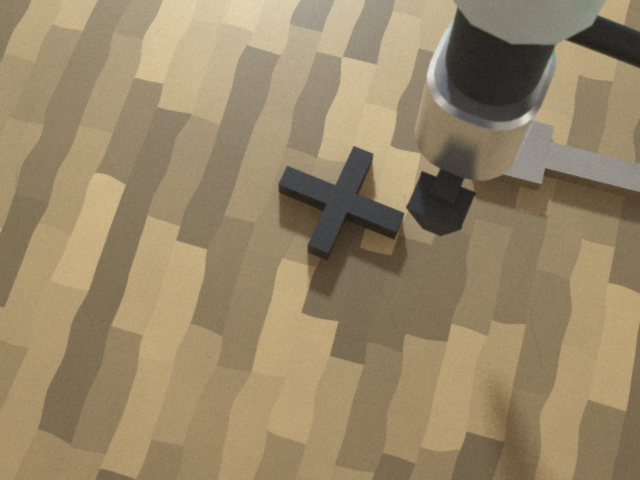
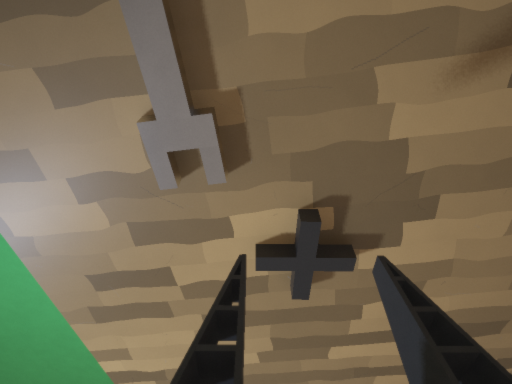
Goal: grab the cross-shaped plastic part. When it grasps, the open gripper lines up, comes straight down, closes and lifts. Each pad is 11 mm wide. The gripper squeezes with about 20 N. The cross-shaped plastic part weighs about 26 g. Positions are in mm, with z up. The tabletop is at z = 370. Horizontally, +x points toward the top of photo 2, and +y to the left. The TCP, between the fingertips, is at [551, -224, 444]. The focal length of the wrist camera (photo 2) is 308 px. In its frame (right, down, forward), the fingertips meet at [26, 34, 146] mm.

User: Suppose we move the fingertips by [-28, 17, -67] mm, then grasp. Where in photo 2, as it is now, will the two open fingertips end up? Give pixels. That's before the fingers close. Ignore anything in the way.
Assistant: [225, 220] and [311, 221]

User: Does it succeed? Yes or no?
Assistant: No

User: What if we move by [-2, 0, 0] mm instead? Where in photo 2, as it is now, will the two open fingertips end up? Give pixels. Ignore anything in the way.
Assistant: [246, 266] and [373, 267]

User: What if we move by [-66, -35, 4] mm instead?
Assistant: [307, 347] and [412, 348]
